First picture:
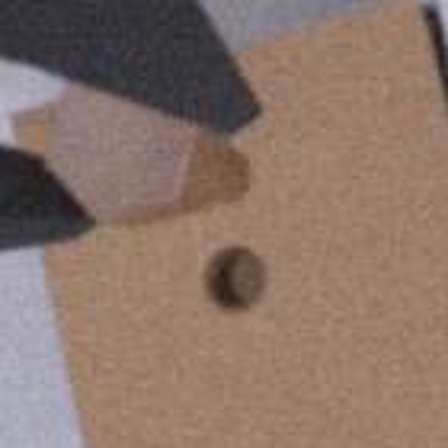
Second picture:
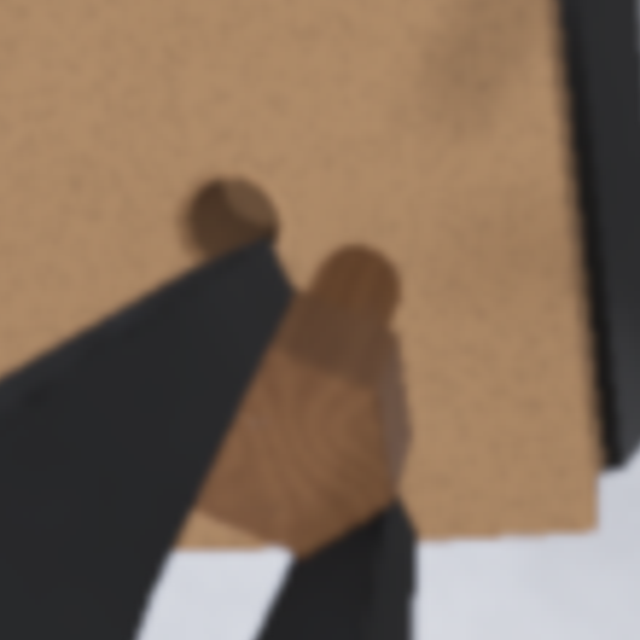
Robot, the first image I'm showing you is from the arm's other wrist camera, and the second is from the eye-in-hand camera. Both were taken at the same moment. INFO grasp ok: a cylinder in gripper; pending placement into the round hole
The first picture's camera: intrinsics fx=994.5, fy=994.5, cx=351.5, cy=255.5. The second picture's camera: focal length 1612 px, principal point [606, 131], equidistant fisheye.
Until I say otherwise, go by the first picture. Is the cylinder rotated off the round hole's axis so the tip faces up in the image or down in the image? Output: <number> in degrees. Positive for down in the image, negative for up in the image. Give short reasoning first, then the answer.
Tip at [223, 175]
30 mm back along its center line: [161, 154]
If it were straight, that would be at [160, 155]
The difference has a component of 1.0 px up in the image
At about 6.92 px/mm, that's 1.0 / 6.92 = 0.1 mm
Its tail end leans asin(0.1 / 30) = 0° that way
Answer: 0
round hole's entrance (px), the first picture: [231, 276]
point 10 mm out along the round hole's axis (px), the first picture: [214, 276]
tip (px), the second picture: [357, 286]
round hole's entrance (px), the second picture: [231, 225]
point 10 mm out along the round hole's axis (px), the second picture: [211, 250]
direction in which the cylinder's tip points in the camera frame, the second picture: [0.01, -0.24, 0.97]
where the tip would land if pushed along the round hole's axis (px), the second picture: [370, 260]
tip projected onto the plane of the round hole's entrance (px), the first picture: [239, 181]

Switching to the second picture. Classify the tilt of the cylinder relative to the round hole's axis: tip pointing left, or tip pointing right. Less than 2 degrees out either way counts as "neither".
neither
